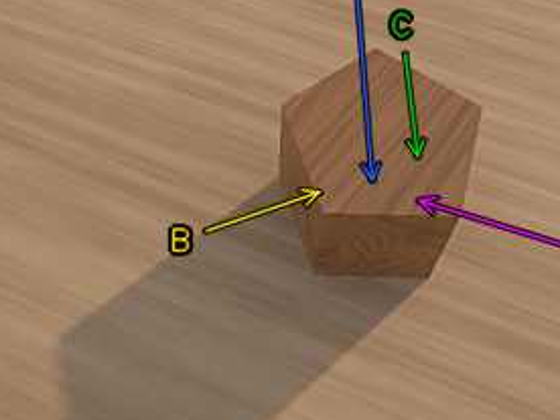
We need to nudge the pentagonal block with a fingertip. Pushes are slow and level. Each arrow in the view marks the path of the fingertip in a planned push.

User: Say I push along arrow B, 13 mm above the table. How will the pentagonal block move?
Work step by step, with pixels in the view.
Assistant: The push goes from (205, 231) to (319, 192).
In the view, it goes mostly right.
The center of mass is at (374, 171). Projected to the push's height, it's at (372, 177).
The push's line passes through the center of mass.
Pushing right, through the center of mass, slides it with almost no turn.
Answer: It slides along with almost no turn.
